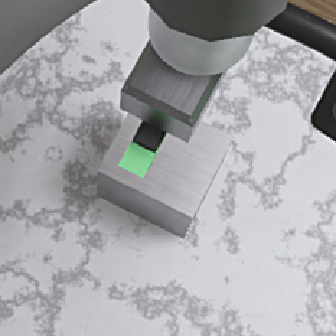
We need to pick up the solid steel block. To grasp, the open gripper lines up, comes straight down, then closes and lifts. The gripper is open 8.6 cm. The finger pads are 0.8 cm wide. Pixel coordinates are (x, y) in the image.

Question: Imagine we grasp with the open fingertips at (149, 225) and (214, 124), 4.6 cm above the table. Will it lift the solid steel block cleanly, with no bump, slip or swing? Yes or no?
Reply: No
